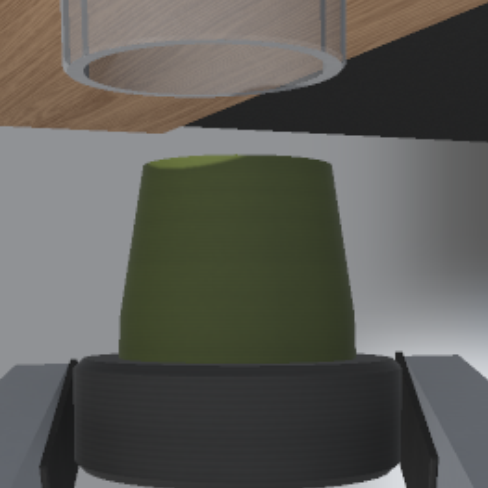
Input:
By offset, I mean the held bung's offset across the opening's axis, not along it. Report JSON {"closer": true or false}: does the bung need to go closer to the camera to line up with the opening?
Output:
{"closer": false}
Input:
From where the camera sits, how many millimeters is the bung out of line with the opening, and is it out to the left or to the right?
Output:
3.5 mm, to the right
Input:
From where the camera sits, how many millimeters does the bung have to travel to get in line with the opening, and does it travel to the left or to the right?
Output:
3.5 mm, to the left
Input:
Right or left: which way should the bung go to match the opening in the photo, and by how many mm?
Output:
Left, 3.5 mm
